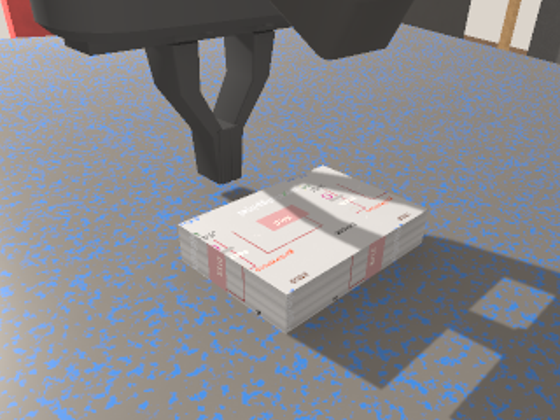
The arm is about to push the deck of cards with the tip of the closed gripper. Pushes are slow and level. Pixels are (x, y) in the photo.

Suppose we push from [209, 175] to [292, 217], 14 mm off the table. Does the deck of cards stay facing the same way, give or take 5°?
Yes
